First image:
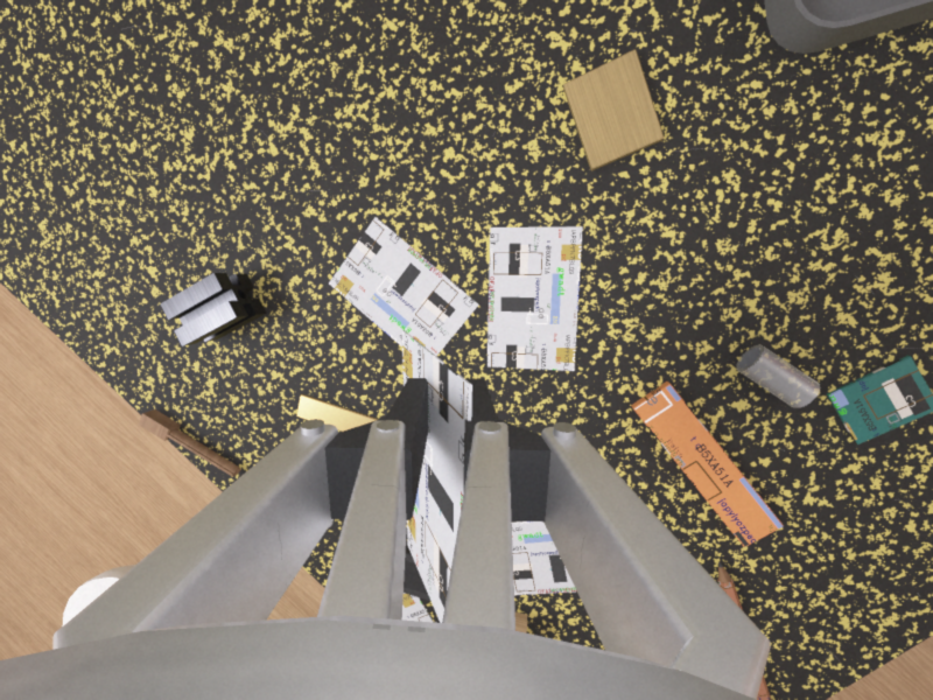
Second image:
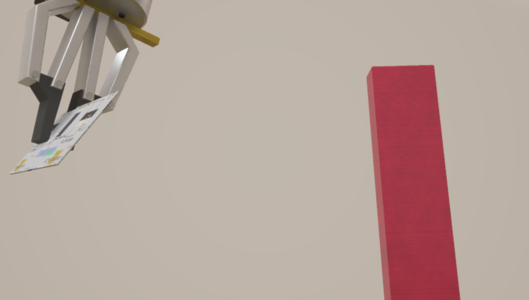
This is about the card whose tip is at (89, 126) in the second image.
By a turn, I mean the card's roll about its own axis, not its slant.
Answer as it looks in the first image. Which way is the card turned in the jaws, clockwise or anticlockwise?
Anticlockwise
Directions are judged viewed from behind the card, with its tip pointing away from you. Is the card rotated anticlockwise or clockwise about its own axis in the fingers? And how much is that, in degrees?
24° anticlockwise
